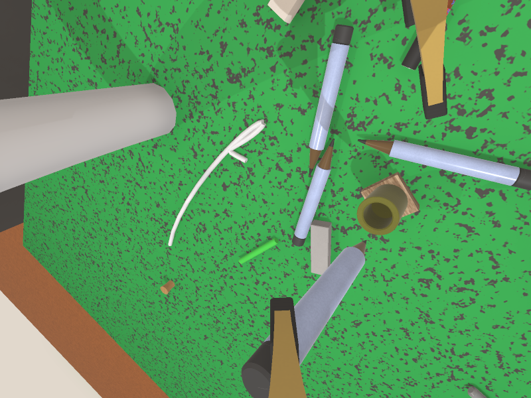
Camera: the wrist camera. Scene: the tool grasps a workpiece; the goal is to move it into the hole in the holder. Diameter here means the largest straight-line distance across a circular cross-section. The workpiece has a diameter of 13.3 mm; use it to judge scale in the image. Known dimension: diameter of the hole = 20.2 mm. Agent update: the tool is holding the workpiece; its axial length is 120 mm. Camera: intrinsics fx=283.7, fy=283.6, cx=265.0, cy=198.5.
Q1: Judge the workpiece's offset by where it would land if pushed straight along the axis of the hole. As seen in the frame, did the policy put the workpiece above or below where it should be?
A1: Below
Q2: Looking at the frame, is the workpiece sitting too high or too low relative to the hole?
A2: Too low
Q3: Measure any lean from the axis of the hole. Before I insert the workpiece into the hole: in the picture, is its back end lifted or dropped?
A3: Lifted
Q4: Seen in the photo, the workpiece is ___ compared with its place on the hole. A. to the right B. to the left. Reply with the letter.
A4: A
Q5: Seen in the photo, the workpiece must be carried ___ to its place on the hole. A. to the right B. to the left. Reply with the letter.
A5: B
